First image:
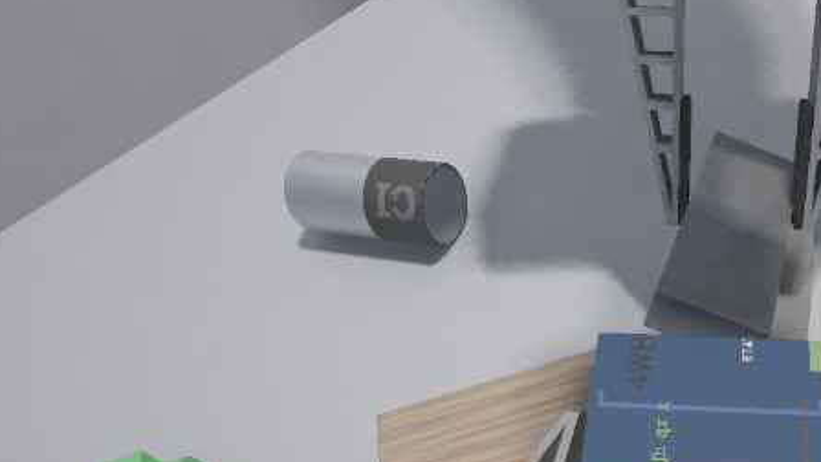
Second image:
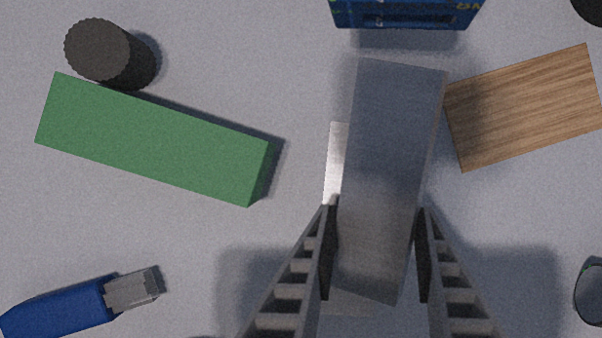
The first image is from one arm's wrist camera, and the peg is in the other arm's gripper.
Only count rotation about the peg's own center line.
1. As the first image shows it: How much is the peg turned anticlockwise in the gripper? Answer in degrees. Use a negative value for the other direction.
-18
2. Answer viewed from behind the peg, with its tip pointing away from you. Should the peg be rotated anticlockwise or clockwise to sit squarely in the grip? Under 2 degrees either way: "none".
clockwise
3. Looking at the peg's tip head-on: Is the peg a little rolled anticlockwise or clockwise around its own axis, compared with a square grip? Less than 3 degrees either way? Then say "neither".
clockwise
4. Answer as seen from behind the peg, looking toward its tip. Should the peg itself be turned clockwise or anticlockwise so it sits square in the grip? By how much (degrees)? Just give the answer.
18 degrees clockwise
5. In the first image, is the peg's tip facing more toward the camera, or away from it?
toward
